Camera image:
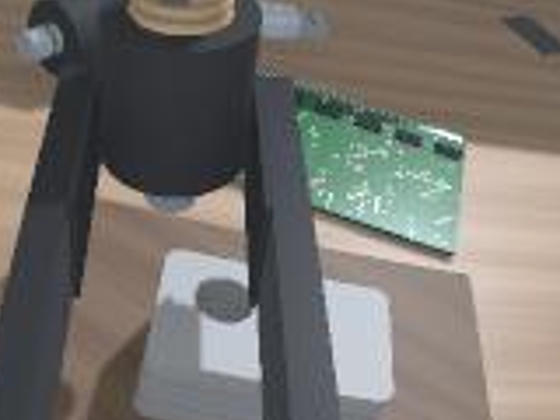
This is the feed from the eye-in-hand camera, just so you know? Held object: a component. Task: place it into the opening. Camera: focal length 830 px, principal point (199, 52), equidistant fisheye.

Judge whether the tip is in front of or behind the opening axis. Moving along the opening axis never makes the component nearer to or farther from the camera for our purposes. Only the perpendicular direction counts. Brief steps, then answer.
Tip at (170, 195), opening at (224, 299)
Gap along the axis ≈ 12.4 mm
Pushed straight in, it lands at (160, 242)
Its miss has a component of 39.5 px away from the viewer
Scale that way ≈ 3.75 px/mm
Offset = 39.5 / 3.75 = 10.5 mm
Answer: behind
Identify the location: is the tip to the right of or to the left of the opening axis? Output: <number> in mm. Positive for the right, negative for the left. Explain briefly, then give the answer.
Tip at (170, 195), opening at (224, 299)
Gap along the axis ≈ 12.4 mm
Pushed straight in, it lands at (160, 242)
Its miss has a component of 77.3 px to the left
Scale that way ≈ 5.27 px/mm
Offset = 77.3 / 5.27 = 14.7 mm
Answer: -14.7
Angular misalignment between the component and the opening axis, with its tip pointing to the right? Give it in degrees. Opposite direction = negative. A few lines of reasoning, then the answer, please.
Tip at (170, 195)
30 mm back along its center line: (177, 58)
If it were straight, that would be at (199, 61)
The difference has a component of 21.9 px to the left
At about 6.06 px/mm, that's 21.9 / 6.06 = 3.6 mm
Its upper end leans asin(3.6 / 30) = 7° that way, so its tip points to the right
Answer: 7
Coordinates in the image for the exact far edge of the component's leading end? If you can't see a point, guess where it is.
(175, 180)
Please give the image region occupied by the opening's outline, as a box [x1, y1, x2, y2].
[194, 277, 254, 323]
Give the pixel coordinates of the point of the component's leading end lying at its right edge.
(195, 200)
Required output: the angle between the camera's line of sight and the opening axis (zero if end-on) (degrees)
43°
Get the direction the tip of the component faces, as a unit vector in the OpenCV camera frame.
[-0.06, 0.85, 0.52]
